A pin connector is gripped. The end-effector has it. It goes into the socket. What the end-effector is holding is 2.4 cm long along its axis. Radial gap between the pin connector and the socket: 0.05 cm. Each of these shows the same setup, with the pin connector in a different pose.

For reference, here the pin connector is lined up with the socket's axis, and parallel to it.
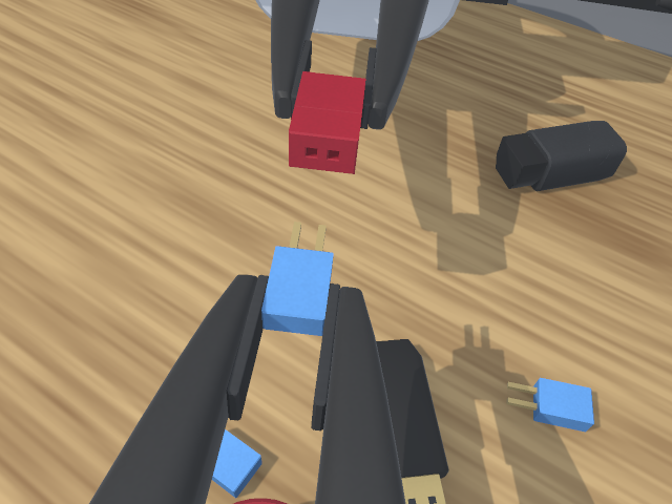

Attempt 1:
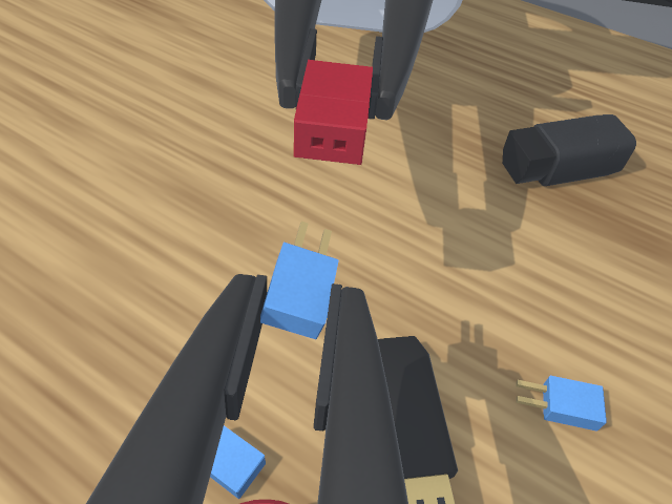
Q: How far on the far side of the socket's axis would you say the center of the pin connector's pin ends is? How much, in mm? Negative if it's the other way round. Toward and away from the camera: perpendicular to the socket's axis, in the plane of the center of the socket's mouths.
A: +4.7
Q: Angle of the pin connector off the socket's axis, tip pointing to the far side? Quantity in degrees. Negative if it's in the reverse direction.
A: +2
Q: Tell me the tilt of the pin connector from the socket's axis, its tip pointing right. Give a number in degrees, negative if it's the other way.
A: +4
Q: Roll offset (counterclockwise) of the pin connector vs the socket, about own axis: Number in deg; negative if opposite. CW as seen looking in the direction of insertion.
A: -13
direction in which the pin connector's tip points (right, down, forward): [0.16, -0.75, 0.65]

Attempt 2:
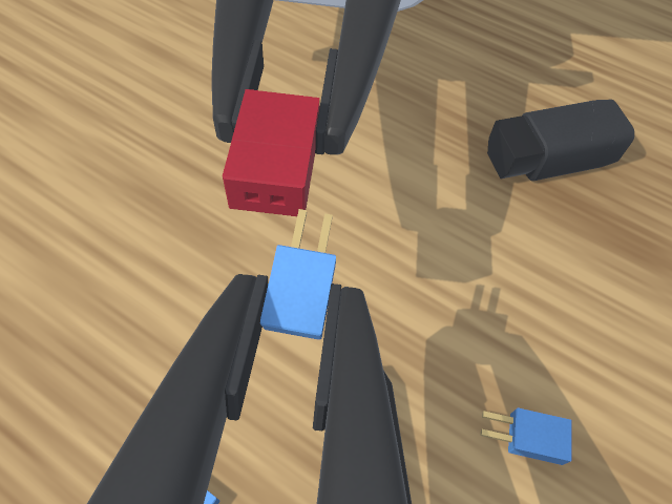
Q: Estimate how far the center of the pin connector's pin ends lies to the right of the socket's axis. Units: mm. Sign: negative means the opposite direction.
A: +10.3
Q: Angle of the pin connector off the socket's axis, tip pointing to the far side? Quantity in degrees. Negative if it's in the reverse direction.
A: -14
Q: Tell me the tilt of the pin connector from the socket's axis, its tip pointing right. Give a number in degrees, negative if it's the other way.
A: +2
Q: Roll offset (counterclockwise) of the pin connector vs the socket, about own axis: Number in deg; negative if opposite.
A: 0
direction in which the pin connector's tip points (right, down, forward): [0.18, -0.94, 0.29]

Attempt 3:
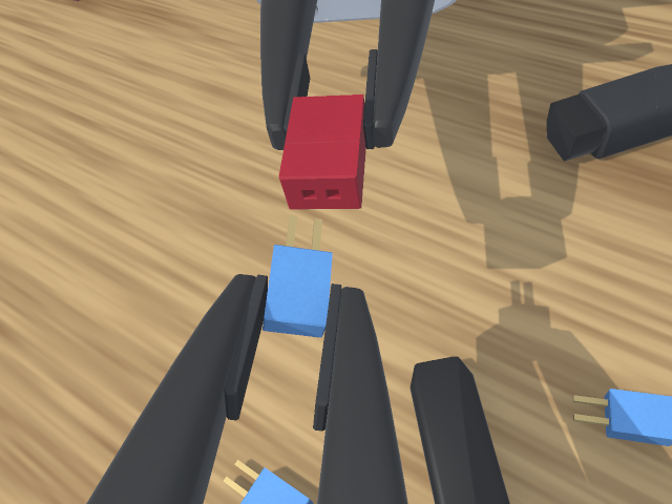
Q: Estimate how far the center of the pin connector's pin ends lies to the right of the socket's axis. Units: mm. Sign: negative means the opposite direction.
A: -2.4
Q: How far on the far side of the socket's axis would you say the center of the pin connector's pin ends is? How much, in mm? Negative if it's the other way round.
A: +0.3
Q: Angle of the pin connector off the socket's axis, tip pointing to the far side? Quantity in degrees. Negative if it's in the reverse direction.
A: -3
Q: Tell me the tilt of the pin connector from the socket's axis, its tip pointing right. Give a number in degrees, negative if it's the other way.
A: -2
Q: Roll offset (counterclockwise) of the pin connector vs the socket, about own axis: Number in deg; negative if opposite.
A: -17
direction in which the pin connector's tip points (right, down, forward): [0.06, -0.87, 0.49]

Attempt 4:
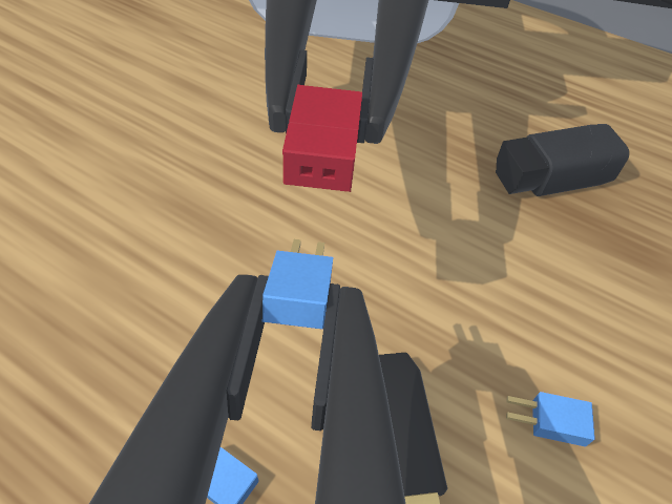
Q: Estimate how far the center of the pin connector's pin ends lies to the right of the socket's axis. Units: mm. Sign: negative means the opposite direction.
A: +0.7
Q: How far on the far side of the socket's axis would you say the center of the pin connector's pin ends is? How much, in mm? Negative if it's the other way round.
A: +4.5
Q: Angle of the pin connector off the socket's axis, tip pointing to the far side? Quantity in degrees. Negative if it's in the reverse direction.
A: +20
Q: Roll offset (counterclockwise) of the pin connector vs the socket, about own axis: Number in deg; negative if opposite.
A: 0
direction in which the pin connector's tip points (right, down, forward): [0.07, -0.53, 0.85]

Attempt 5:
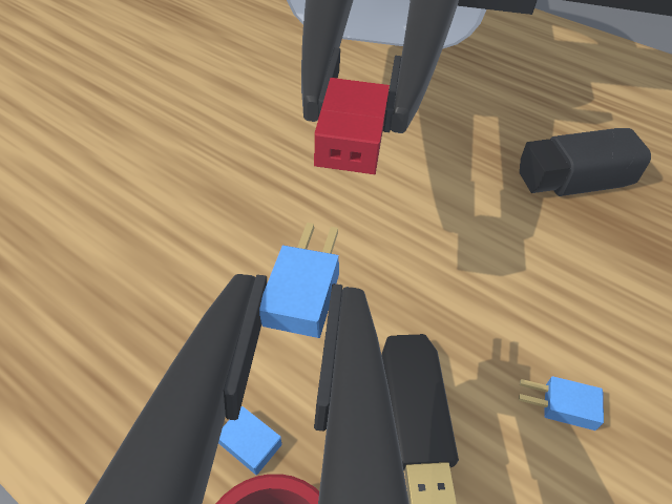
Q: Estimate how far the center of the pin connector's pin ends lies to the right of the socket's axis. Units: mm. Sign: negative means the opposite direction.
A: -1.4
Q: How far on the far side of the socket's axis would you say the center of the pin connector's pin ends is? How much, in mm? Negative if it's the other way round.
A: -6.0
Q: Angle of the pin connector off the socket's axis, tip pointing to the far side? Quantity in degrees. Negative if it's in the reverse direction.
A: -1
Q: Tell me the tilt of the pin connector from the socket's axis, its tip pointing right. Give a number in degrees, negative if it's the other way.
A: +5
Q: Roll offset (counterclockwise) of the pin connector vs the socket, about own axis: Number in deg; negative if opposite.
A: +4
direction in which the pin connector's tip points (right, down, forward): [0.24, -0.76, 0.61]
